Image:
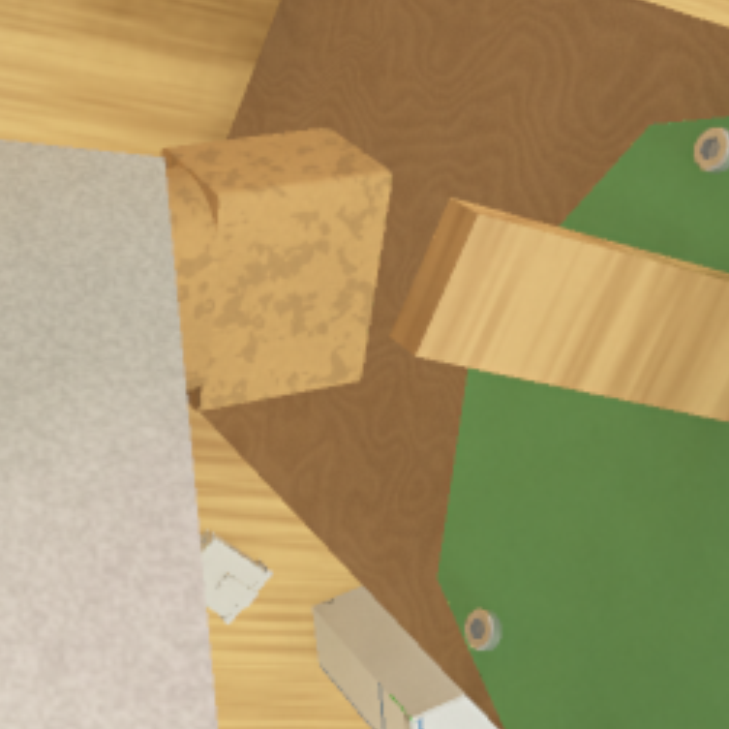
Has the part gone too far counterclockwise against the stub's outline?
No
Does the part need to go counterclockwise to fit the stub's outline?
Yes
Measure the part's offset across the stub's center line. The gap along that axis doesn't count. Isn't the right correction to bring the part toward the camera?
Yes
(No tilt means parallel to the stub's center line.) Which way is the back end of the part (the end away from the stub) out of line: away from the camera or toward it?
Away from the camera
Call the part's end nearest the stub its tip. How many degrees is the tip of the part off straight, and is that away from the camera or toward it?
4°, toward the camera
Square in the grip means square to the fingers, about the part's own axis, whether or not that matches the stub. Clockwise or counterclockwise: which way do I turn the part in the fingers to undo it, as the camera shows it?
clockwise
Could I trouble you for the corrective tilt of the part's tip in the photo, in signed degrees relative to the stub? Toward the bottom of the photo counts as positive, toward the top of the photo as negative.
+20°
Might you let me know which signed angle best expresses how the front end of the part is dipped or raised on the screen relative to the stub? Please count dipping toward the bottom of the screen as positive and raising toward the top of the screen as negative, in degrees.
-20°
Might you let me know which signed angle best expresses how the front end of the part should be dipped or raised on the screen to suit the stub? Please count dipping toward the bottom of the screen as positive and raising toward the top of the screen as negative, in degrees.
+20°
